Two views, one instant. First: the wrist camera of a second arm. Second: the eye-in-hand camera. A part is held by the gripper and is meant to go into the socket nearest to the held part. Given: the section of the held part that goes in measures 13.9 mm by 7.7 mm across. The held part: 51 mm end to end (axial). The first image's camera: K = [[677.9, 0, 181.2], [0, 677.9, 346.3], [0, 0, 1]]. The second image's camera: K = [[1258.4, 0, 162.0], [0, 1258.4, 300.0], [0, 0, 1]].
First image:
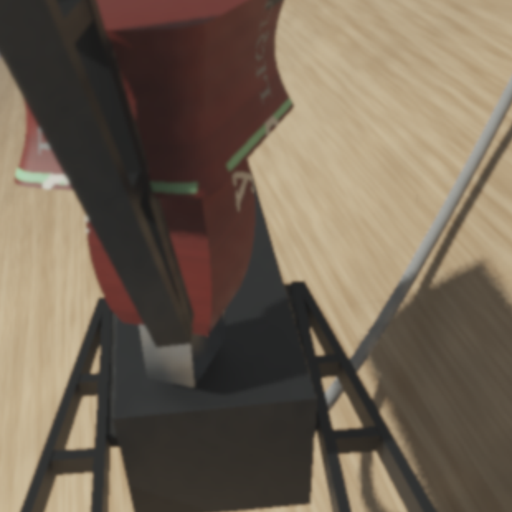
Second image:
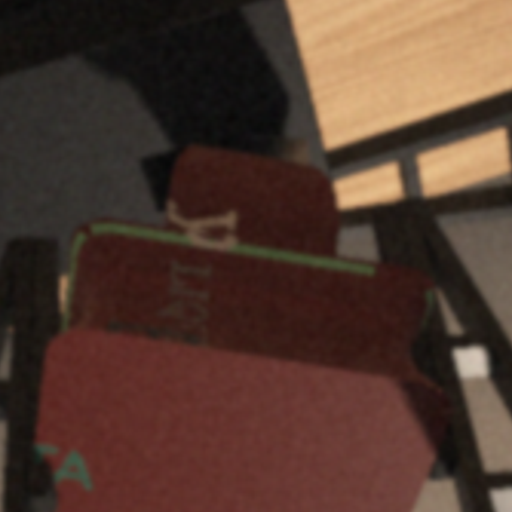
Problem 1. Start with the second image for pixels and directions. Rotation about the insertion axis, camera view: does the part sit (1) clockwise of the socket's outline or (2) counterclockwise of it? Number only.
1
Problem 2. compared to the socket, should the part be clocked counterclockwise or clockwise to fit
counterclockwise
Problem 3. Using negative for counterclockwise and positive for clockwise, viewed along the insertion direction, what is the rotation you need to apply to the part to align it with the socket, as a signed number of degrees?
-25.4°
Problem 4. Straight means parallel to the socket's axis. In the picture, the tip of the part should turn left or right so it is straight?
left
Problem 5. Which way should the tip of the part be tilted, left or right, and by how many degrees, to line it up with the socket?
Left, 6.0 degrees
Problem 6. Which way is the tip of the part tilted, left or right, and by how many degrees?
Right, 6.0 degrees
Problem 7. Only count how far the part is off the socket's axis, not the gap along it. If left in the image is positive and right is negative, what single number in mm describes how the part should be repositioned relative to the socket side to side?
+5.5 mm
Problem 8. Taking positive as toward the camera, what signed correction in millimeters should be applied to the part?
-2.7 mm
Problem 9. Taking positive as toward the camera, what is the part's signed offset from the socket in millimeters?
+2.7 mm
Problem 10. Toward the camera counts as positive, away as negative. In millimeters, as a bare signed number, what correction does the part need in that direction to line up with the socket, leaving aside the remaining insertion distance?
-2.7
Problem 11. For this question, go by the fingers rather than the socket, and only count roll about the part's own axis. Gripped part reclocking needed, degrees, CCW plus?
+14.4°
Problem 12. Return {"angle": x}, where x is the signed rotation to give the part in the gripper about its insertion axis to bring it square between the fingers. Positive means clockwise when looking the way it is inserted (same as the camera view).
{"angle": -14.4}
